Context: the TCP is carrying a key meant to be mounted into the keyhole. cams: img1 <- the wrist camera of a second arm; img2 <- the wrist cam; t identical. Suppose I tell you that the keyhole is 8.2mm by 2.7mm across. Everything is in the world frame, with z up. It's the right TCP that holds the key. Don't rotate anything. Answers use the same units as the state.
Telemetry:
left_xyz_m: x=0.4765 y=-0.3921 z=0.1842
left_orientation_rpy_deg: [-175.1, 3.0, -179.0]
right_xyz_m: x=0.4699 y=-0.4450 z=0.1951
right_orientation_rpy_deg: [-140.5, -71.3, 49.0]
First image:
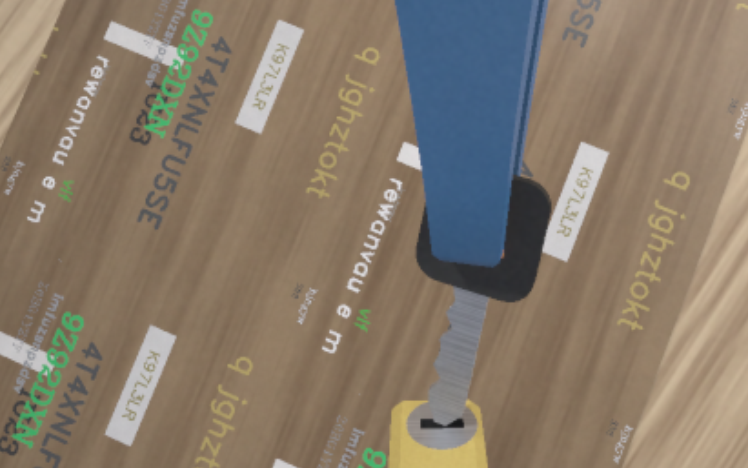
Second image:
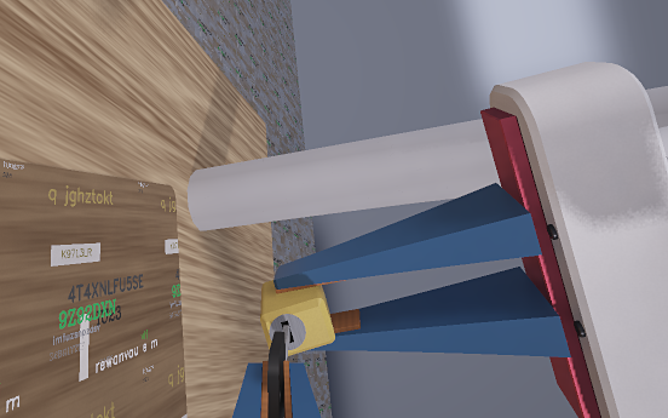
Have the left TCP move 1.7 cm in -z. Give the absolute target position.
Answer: x=0.4765 y=-0.3921 z=0.1672
